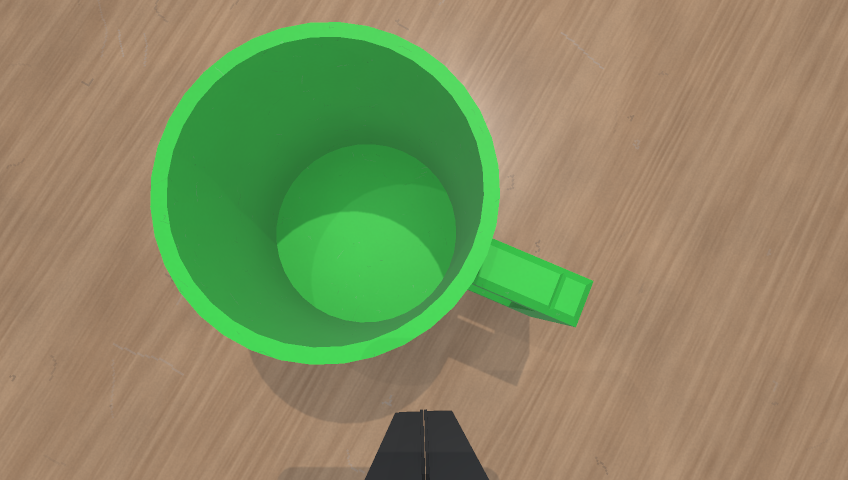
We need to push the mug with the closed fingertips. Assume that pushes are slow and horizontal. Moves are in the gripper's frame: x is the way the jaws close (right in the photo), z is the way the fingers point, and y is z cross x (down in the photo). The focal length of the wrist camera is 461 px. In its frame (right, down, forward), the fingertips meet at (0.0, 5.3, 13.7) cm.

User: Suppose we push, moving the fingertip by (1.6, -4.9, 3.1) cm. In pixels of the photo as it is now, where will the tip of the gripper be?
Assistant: (469, 225)

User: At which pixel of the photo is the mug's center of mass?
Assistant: (373, 226)

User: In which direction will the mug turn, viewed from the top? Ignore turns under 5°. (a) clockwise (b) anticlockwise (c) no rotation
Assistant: b
